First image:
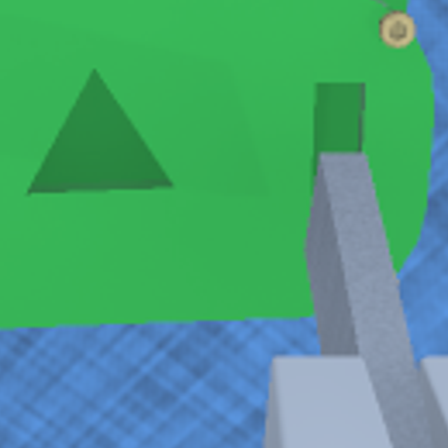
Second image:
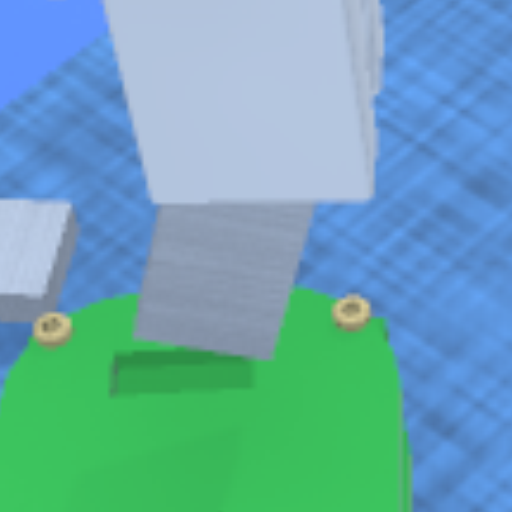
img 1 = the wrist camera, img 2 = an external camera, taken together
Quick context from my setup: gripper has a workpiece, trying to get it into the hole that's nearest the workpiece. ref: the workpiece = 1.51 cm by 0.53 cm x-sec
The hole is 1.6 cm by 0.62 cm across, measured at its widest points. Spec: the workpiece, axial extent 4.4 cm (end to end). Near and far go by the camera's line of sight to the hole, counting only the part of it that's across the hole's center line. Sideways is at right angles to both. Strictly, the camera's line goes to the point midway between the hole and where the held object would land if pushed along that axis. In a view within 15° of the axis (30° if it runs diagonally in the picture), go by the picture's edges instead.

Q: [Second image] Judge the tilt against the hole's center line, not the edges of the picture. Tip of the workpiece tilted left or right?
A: Left
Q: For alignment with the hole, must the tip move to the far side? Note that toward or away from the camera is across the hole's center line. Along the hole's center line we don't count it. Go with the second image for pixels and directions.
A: yes
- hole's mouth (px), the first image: (338, 144)
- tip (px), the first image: (333, 203)
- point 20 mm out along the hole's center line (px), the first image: (370, 211)
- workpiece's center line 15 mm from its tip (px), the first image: (352, 294)
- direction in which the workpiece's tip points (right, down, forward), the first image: [0.00, -0.78, 0.62]
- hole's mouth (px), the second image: (182, 370)
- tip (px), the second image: (204, 330)
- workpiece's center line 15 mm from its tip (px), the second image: (226, 243)
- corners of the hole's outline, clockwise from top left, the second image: (113, 353), (254, 345), (252, 388), (109, 396)
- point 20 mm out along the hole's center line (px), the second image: (153, 253)
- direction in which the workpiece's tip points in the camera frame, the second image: [-0.27, 0.60, 0.75]
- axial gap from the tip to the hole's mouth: 9 mm
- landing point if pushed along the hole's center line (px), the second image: (216, 381)
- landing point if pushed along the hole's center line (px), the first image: (321, 173)
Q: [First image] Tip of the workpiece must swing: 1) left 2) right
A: 1
